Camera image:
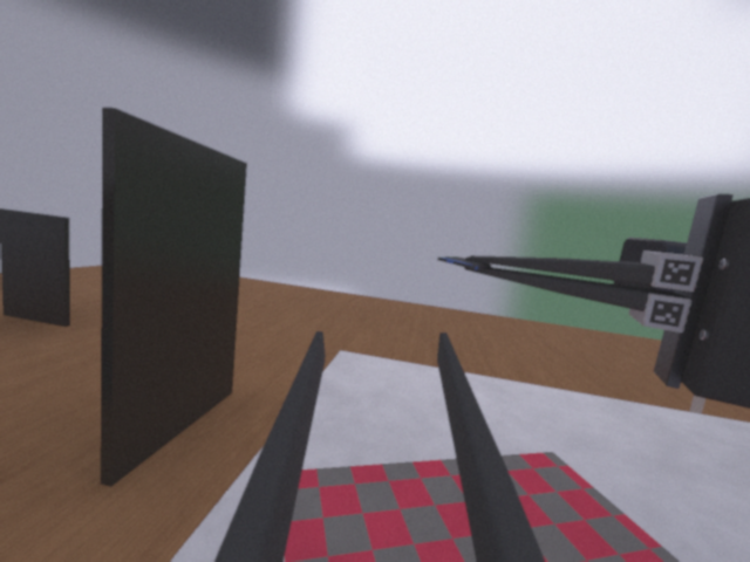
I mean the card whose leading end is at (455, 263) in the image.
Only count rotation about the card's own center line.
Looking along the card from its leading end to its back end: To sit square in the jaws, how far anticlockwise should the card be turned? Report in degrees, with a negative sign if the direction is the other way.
5
